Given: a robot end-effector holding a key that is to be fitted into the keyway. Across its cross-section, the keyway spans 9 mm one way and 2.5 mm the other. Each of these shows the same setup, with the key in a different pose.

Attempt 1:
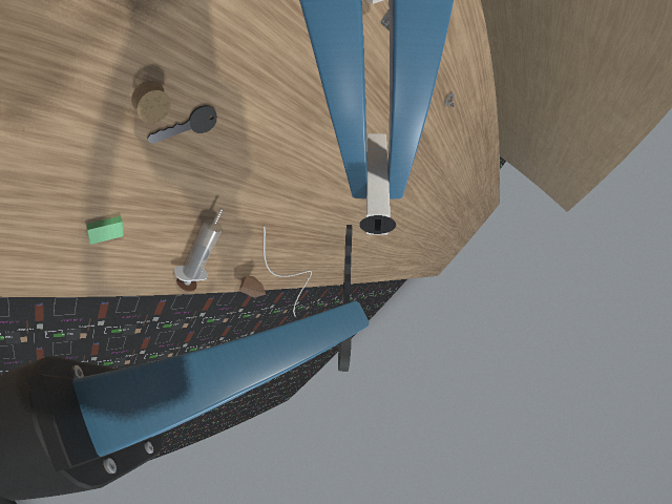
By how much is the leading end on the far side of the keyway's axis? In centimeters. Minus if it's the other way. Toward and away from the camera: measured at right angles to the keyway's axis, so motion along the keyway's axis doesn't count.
-0.10

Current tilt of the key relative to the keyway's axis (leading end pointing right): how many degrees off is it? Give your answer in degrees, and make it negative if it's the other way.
0
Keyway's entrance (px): (377, 225)
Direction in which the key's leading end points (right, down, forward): [0.05, -0.94, 0.35]

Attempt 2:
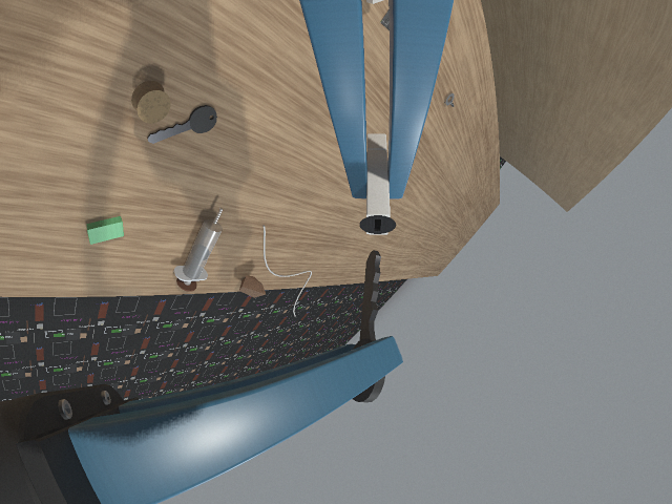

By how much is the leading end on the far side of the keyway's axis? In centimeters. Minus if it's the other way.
0.00

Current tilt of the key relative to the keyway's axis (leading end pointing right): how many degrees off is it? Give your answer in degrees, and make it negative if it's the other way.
3
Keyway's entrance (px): (377, 225)
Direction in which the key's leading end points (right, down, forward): [0.11, -0.90, 0.41]

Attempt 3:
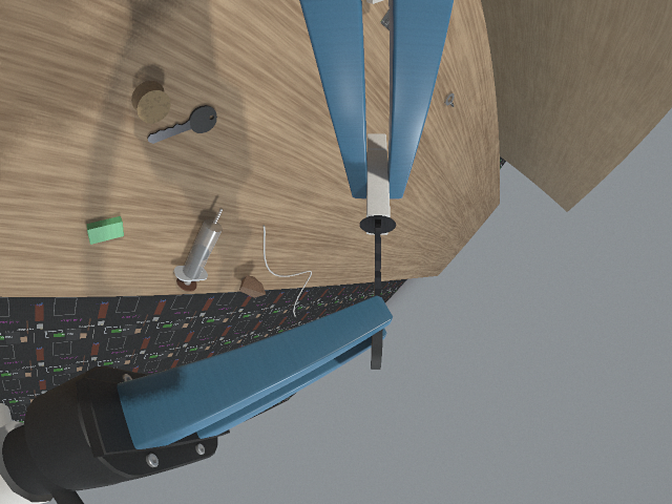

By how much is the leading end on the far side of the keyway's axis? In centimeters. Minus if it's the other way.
0.00

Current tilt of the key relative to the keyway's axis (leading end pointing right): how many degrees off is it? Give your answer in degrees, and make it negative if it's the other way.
0
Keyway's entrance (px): (377, 225)
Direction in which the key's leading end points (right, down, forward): [0.06, -0.90, 0.43]
